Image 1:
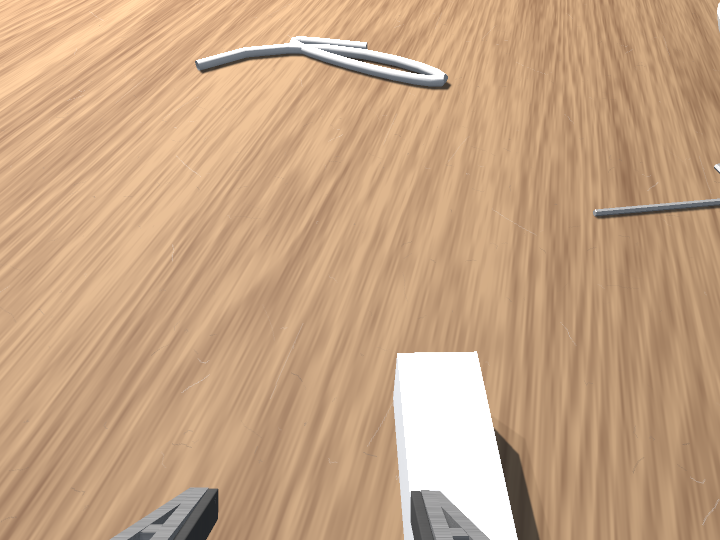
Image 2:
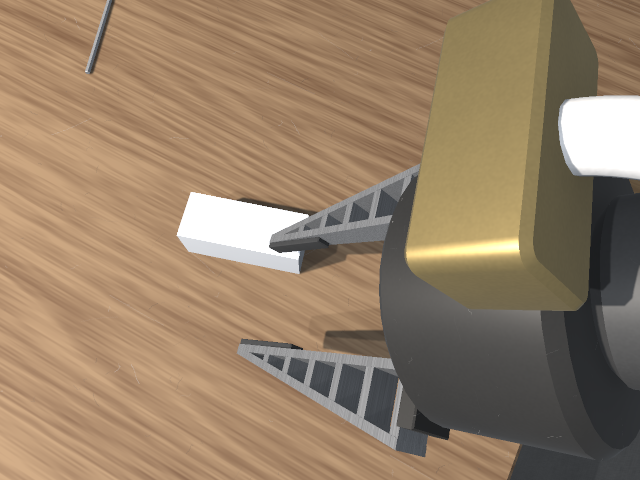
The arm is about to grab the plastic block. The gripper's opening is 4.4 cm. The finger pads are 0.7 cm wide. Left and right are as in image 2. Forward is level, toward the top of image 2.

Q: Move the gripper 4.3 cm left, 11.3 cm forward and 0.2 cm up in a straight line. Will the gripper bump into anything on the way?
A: No
